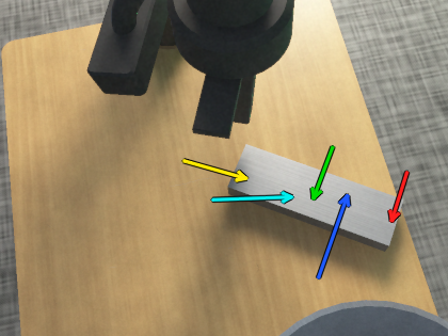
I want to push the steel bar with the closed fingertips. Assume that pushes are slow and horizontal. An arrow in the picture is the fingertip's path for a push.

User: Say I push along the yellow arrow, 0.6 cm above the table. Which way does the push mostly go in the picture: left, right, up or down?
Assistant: right

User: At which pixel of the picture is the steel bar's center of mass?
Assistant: (314, 196)

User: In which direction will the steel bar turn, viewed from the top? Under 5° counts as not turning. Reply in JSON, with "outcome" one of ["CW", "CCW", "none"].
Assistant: {"outcome": "none"}
